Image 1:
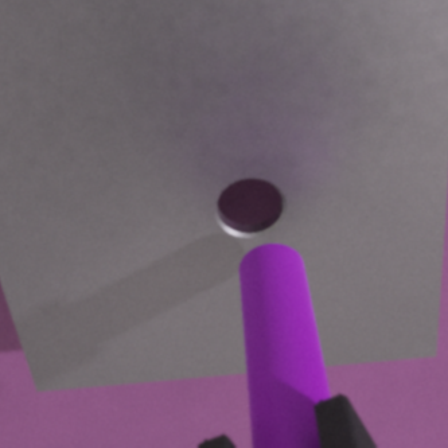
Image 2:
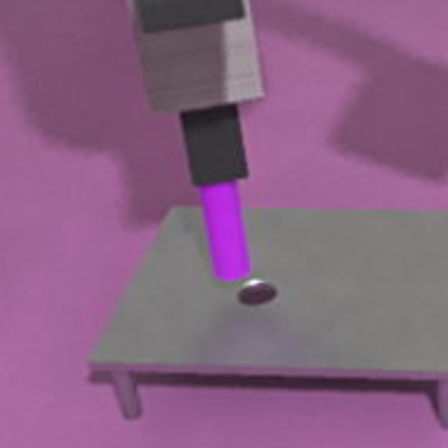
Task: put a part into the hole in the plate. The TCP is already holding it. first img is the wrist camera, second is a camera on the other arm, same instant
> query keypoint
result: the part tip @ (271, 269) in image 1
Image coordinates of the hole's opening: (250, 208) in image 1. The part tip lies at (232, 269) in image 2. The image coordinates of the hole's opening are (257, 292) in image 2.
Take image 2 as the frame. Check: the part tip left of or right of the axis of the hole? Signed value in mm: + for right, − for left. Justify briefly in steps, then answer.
Tip at (232, 269), hole at (257, 292)
Gap along the axis ≈ 8.5 mm
Pushed straight in, it lands at (237, 296)
Its miss has a component of 20.2 px left
Scale that way ≈ 4.01 px/mm
Offset = 20.2 / 4.01 = 5.0 mm
Answer: -5.0
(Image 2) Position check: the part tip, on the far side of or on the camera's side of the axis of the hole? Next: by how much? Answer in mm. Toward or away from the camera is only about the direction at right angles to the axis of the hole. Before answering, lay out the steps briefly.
Image 2: tip at (232, 269), hole at (257, 292)
Image 1: tip at (271, 269), hole at (250, 208)
Let g be the gap along the axis, d the offset away from image 2's camera, and s the offset to the right in image 2
s ≈ -5.0 mm
In image 2 it looks 6.7 mm out along the axis: 0.82 g + 0.57 d + 0.01 s = 6.7
In image 1 it looks 2.0 mm across the axis (right is positive): -0.95 d - 0.33 s = 2.0
Solving: g = 8.5 mm, d = -0.4 mm
Answer: 0.4 mm to the camera's side
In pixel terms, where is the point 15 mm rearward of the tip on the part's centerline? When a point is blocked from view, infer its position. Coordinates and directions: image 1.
(282, 350)
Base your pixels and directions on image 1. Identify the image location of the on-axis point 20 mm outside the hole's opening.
(261, 304)
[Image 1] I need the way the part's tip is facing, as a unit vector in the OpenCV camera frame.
[-0.01, -0.48, 0.88]
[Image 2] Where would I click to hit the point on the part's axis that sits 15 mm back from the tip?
(223, 218)
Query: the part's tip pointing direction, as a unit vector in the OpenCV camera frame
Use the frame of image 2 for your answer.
[0.04, 0.84, 0.54]
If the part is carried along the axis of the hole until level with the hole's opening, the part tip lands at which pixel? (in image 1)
(266, 232)
